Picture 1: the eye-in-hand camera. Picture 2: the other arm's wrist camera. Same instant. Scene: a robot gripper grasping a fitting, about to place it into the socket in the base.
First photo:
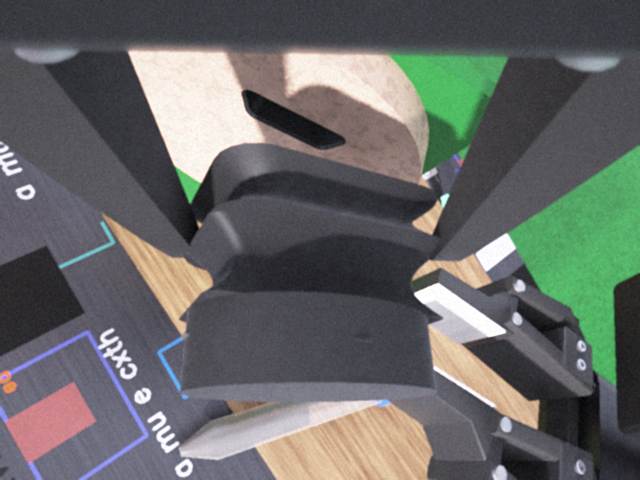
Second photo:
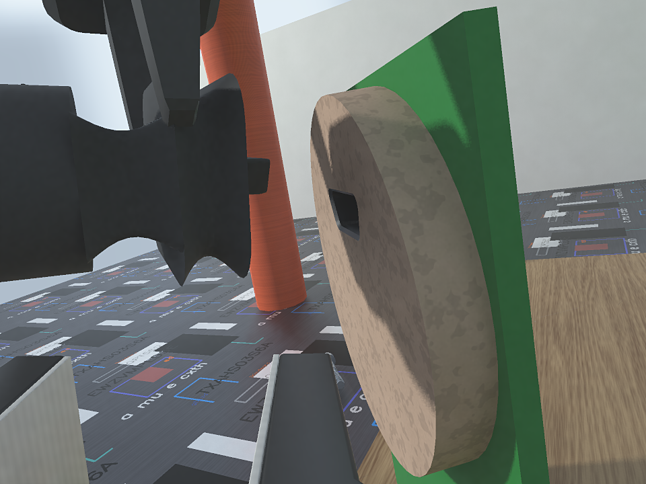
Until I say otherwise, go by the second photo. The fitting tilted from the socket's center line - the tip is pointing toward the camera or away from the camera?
away
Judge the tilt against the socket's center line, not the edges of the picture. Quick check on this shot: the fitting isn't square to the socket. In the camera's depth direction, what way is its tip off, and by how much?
Away from the camera, 15°
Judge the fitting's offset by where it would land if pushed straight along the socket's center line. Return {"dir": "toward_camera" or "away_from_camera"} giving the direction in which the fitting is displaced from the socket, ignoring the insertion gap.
{"dir": "toward_camera"}
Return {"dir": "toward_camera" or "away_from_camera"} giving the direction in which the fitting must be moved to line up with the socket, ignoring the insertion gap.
{"dir": "away_from_camera"}
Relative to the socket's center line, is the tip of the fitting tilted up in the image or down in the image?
down
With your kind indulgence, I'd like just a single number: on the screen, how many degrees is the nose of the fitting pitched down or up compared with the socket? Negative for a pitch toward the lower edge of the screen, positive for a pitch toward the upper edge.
-8°
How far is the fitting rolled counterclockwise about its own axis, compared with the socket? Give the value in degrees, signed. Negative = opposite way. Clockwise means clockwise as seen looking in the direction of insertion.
-4
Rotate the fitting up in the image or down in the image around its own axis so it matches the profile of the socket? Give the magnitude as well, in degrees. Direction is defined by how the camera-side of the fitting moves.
up, 4°
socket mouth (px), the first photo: [291, 124]
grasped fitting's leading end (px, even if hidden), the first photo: [311, 177]
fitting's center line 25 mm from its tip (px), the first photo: [313, 264]
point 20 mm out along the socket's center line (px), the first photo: [272, 177]
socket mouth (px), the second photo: [343, 212]
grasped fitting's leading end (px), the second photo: [251, 173]
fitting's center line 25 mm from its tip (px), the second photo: [148, 177]
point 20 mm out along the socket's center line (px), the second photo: [275, 228]
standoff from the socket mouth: 23 mm
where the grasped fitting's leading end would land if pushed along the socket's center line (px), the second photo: [339, 156]
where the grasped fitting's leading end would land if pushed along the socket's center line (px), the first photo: [333, 109]
